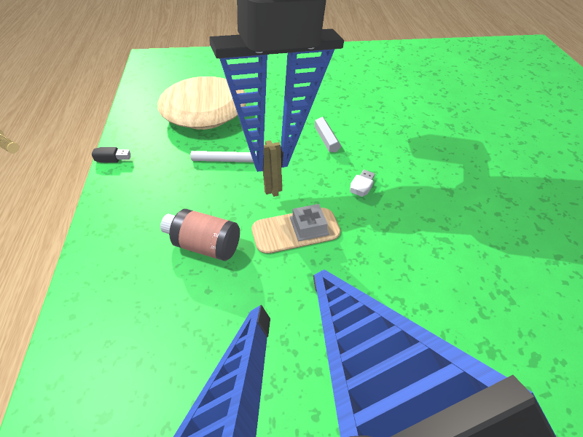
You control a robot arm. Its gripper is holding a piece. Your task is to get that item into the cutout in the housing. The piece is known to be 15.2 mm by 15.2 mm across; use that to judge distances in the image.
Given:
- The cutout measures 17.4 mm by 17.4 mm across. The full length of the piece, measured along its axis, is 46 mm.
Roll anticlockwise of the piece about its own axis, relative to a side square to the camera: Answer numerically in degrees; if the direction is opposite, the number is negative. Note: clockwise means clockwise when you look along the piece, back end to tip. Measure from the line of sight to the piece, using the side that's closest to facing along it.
16
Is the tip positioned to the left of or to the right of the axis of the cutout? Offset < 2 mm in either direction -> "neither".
left
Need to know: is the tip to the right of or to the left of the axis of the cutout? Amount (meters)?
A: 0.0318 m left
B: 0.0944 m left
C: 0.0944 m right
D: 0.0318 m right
A
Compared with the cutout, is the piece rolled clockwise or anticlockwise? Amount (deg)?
4° anticlockwise
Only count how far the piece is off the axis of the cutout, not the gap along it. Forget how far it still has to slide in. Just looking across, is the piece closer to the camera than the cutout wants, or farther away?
farther away
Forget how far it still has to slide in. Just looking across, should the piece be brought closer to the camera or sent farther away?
closer
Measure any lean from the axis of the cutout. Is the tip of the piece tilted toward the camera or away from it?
toward
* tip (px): [273, 191]
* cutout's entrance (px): [309, 216]
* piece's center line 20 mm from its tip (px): [272, 172]
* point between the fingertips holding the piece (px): [271, 166]
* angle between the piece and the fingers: 9°
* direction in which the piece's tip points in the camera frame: [0.02, 0.76, 0.65]
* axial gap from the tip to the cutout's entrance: 0.0030 m
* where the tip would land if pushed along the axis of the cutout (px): [273, 193]
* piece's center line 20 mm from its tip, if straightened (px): [273, 174]
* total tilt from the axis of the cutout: 8°
